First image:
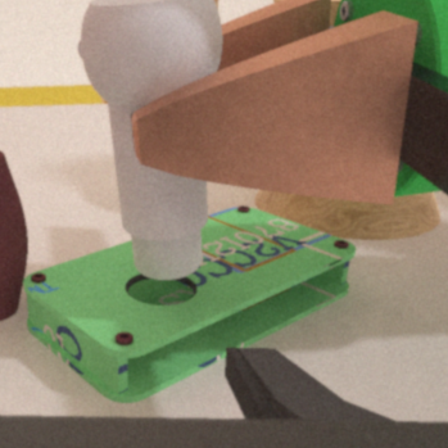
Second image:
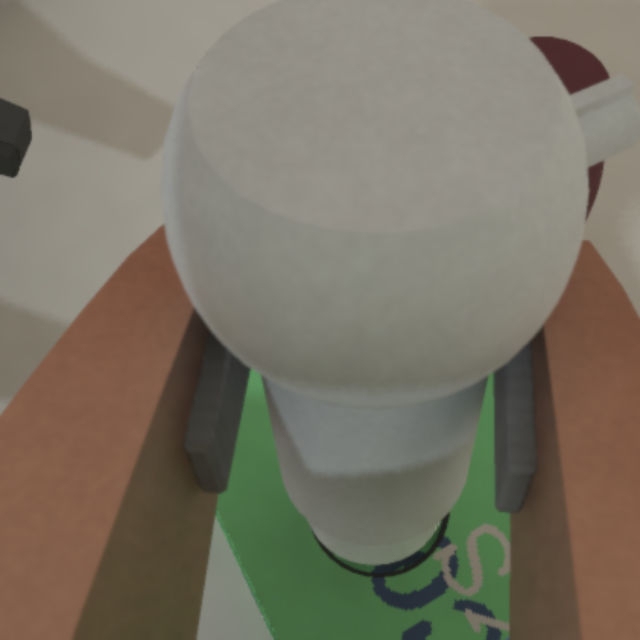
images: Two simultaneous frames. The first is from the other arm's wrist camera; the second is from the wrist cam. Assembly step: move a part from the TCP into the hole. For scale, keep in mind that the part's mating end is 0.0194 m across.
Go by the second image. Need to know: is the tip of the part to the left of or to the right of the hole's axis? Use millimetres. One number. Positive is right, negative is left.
-0.8
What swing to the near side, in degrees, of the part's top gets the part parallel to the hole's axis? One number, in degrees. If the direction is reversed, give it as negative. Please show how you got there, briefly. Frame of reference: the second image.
If it were straight, the part would be seen about 17° from end-on
It's seen about 22° from end-on
Its top leans 22 - 17 = 5° to the far side, so its leading end points to the near side
Answer: 5
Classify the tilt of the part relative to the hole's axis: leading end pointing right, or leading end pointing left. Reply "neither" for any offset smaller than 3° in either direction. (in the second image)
right
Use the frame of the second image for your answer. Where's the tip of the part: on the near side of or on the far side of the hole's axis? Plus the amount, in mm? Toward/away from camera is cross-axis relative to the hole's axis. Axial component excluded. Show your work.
The second image: leading end at (374, 496), hole at (379, 502)
The first image: leading end at (168, 262), hole at (160, 287)
Let g be the gap along the axis, d the offset away from the second image's camera, and s the offset to the right in the second image
s ≈ -0.8 mm
In the second image it looks 0.6 mm out along the axis: 0.28 g + 0.96 d + 0.01 s = 0.6
In the first image it looks 7.3 mm out along the axis: 0.88 g + 0.03 d + 0.48 s = 7.3
Solving: g = 8.8 mm, d = -1.9 mm
Answer: 1.9 mm to the near side
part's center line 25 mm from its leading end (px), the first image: (161, 182)
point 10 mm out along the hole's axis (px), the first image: (161, 256)
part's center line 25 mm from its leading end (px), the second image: (375, 409)
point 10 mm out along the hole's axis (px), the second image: (385, 482)
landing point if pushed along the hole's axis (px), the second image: (370, 513)
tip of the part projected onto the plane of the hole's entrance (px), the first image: (167, 289)
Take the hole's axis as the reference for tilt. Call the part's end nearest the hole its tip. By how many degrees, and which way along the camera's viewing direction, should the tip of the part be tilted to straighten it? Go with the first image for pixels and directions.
6° toward the camera
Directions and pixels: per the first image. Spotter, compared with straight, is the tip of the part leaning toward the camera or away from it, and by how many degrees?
Away from the camera, 6°
